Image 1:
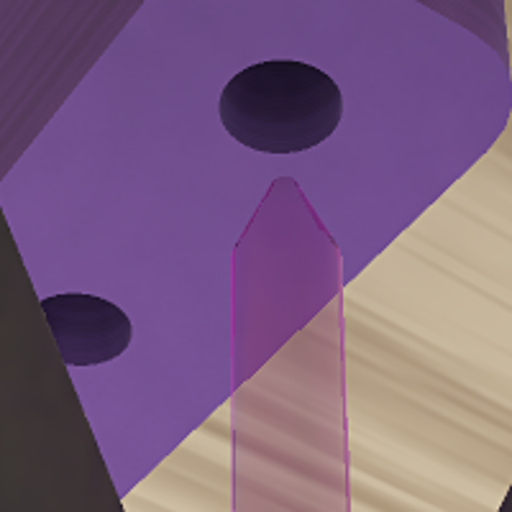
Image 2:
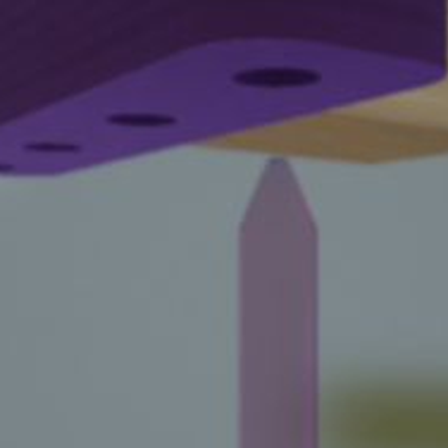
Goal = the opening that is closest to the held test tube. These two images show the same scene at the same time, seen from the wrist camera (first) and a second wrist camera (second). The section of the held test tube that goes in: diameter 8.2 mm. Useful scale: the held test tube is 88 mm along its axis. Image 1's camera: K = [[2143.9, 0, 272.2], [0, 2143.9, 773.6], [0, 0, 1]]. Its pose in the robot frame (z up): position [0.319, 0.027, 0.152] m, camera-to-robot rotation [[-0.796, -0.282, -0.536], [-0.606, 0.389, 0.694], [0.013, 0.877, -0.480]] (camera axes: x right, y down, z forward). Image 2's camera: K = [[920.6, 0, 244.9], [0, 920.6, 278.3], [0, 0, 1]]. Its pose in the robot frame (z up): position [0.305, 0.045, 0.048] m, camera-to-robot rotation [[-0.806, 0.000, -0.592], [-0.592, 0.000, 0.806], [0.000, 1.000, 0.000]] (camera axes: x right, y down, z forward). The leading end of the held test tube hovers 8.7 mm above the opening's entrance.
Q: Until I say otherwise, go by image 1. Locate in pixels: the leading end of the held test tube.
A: [284, 186]
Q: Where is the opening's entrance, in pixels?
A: [280, 107]
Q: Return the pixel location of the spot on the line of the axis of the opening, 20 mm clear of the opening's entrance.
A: [285, 306]
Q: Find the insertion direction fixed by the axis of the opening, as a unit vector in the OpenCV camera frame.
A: [-0.01, -0.88, 0.48]
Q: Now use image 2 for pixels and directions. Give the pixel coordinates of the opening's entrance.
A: [276, 78]
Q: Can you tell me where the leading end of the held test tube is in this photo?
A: [278, 159]
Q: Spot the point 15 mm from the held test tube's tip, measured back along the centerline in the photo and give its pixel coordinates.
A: [278, 300]
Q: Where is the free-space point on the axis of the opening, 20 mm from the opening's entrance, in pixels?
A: [276, 265]
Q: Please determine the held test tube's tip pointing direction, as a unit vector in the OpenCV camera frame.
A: [0.00, -1.00, 0.00]
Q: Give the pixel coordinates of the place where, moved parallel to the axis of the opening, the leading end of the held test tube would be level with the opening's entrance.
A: [278, 77]
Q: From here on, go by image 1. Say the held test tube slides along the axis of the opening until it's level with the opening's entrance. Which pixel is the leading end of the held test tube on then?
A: [282, 102]
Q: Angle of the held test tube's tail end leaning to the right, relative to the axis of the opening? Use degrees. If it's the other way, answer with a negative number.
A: 0
